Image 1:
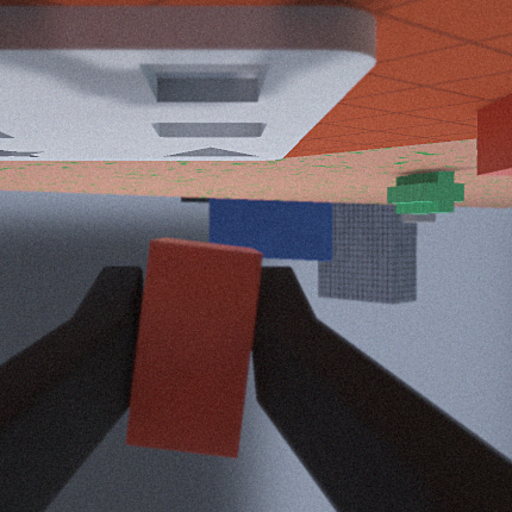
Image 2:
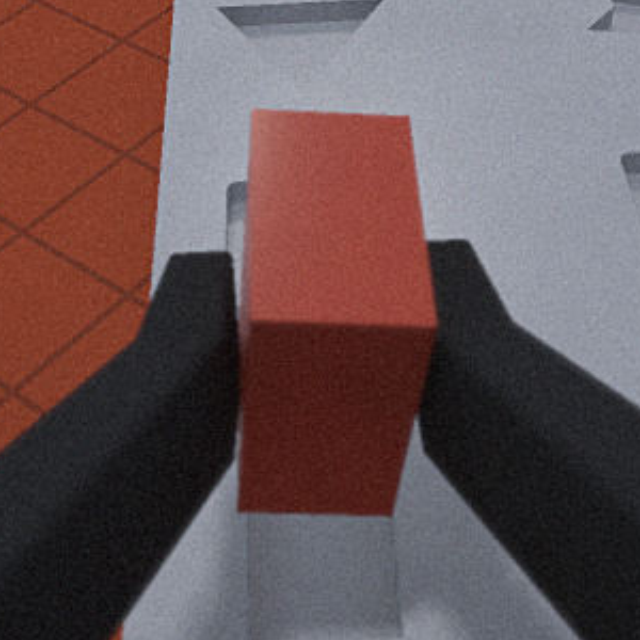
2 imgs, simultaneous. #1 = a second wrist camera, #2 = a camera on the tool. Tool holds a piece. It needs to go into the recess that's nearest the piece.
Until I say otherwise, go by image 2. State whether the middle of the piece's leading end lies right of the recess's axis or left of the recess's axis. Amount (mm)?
left, 0.3 mm

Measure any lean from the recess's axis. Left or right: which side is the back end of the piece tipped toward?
Right

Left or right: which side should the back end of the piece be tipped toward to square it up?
Left

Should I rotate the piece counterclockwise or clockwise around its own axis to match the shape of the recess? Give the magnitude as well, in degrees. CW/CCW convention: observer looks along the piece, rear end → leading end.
0°

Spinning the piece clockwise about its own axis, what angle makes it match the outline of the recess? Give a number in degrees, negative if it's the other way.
0
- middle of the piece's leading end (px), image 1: [207, 244]
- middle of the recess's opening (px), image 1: [206, 85]
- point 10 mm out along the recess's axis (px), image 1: [206, 139]
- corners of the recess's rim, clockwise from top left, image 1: [138, 63], [270, 63], [257, 102], [157, 102]
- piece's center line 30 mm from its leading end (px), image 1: [188, 405]
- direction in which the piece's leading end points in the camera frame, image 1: [0.12, -0.99, -0.01]
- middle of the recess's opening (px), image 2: [320, 528]
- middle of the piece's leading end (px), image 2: [310, 404]
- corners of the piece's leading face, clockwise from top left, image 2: [239, 306], [374, 311], [392, 517], [236, 512]
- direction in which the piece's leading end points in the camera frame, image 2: [-0.07, 0.67, 0.73]
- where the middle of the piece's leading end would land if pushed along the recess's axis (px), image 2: [318, 534]
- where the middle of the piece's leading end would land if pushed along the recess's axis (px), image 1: [207, 84]
